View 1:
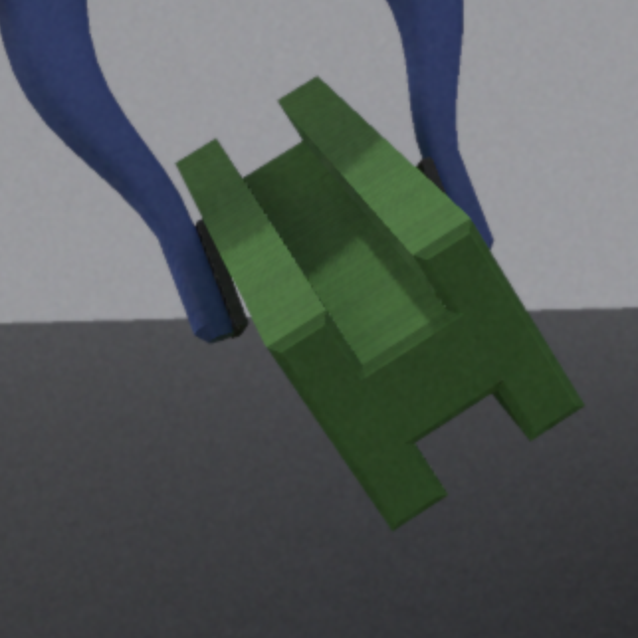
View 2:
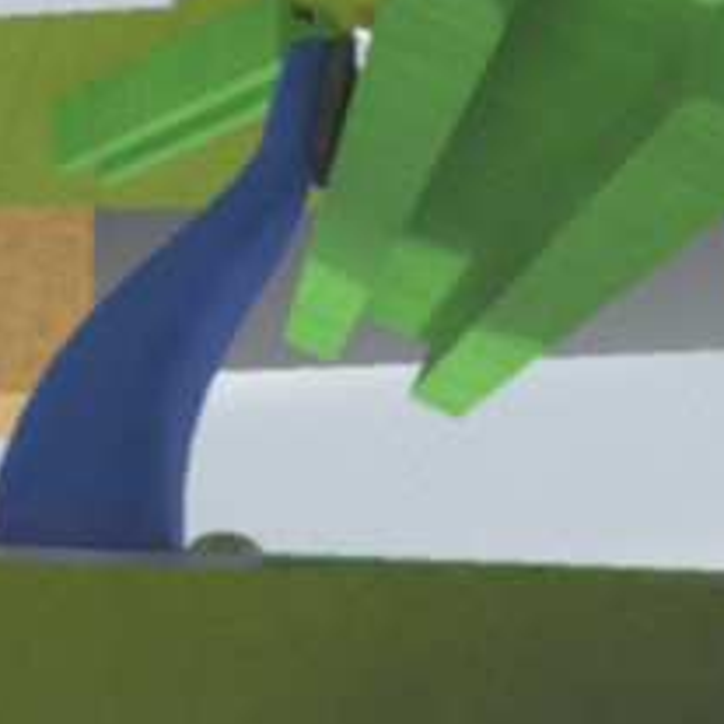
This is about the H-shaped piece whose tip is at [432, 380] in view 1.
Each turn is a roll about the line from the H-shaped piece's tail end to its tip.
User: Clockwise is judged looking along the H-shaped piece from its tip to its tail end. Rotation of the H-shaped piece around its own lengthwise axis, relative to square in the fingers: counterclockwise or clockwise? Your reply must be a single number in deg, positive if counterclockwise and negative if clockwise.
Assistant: 20

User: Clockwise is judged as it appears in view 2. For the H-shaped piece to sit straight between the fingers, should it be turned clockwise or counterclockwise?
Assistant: Counterclockwise

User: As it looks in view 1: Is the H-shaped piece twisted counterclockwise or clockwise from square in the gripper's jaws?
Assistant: Counterclockwise

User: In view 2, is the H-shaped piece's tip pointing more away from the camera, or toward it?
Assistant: Away
